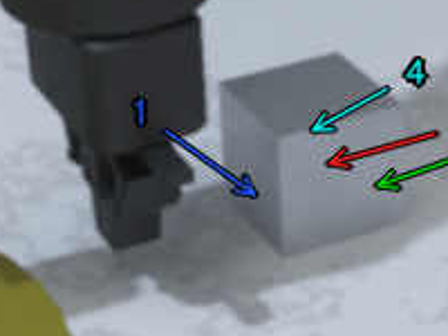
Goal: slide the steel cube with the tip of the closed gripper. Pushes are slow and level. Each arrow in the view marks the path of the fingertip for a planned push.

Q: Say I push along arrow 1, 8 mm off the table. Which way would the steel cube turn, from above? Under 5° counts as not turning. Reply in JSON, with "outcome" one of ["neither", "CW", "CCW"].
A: {"outcome": "CCW"}
